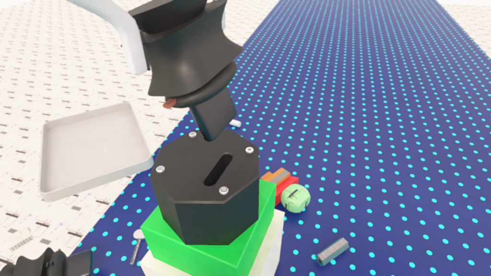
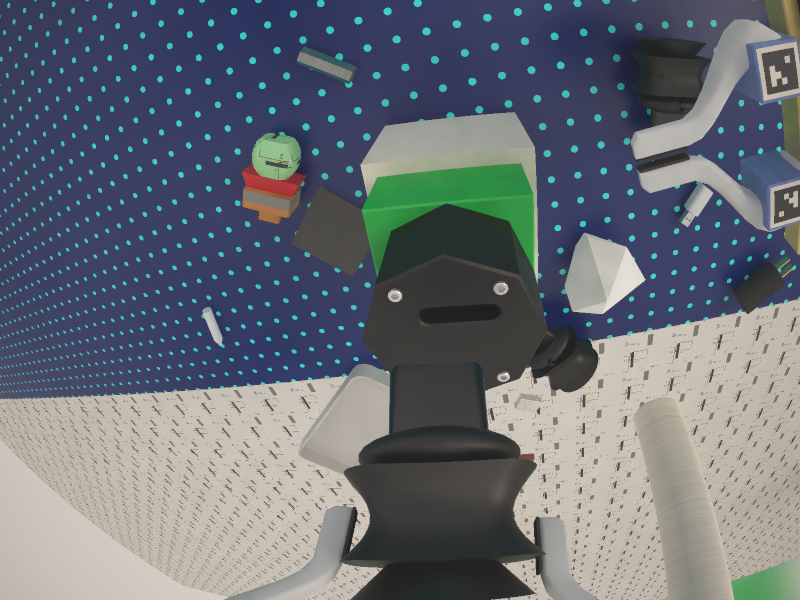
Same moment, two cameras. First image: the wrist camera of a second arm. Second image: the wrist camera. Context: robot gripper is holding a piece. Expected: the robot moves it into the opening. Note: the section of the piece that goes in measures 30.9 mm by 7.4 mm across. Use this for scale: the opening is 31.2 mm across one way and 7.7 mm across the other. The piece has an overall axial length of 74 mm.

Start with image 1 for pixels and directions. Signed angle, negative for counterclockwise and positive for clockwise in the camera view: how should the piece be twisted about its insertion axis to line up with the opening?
-7°
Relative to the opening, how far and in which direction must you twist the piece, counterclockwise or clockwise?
Twist it 7° counterclockwise.
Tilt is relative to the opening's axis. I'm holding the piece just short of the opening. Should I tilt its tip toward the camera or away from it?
Away from the camera.
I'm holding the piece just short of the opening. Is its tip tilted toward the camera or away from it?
Toward the camera.
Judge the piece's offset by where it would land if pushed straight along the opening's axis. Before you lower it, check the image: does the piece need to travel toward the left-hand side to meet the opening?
Yes
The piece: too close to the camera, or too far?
Too far
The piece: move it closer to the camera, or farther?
Closer
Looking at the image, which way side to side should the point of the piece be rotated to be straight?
Left
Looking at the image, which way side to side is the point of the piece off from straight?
Right
